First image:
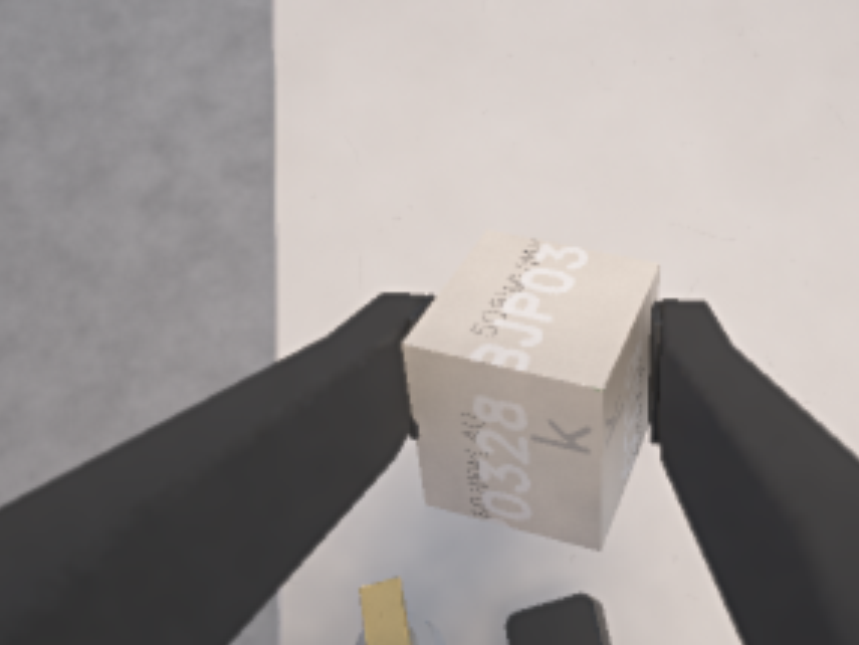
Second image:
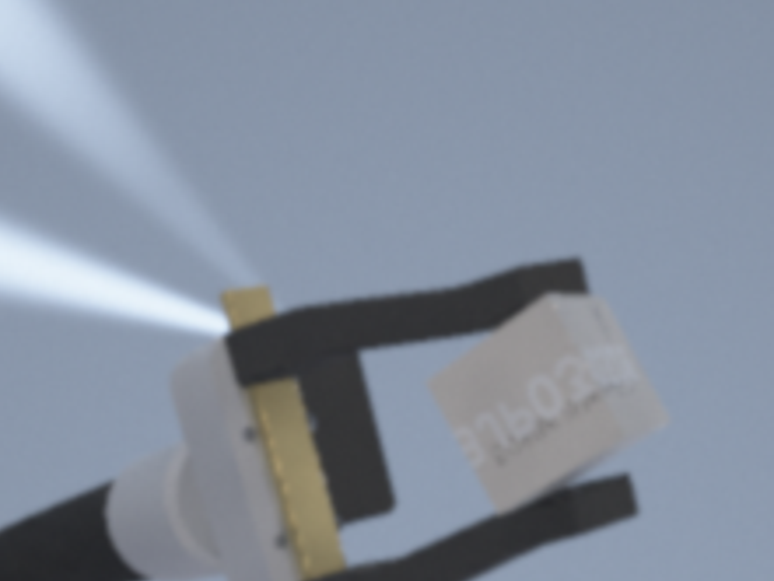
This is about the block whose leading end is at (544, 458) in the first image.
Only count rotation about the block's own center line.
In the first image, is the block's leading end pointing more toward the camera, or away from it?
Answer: Away
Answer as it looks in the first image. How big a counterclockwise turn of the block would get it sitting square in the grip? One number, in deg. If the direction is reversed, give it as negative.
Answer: +16.4
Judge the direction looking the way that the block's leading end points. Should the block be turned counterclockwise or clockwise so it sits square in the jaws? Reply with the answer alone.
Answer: Counterclockwise
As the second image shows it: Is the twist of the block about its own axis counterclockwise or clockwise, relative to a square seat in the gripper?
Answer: Counterclockwise
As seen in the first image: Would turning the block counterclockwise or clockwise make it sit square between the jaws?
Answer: Counterclockwise
